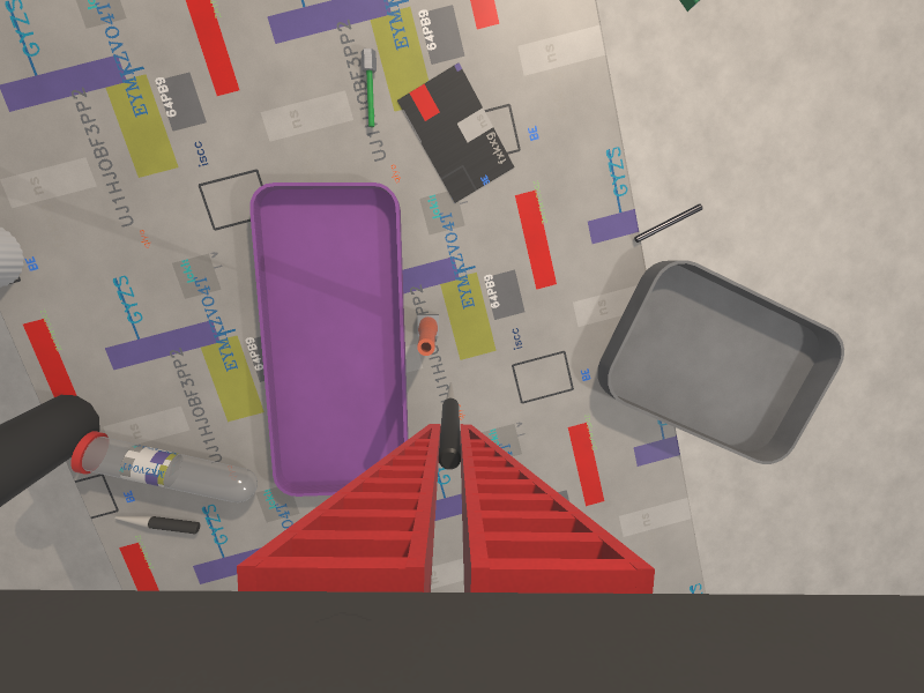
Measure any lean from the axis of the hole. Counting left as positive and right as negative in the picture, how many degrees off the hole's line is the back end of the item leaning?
2°
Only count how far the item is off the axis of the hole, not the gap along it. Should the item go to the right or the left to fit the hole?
It should go to the left.
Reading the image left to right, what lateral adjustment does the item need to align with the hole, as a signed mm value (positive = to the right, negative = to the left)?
-13.9 mm
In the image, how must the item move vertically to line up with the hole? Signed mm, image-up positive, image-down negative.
+16.8 mm
